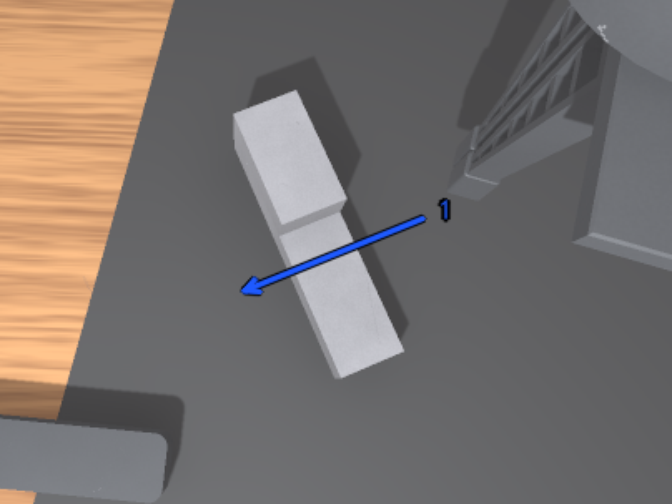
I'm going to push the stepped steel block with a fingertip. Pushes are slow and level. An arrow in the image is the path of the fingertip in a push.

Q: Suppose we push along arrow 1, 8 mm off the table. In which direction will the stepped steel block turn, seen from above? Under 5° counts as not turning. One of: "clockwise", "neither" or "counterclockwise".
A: clockwise

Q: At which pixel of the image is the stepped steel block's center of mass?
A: (305, 217)

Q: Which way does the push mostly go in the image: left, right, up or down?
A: left

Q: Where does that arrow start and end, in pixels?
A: From (422, 218) to (244, 290)
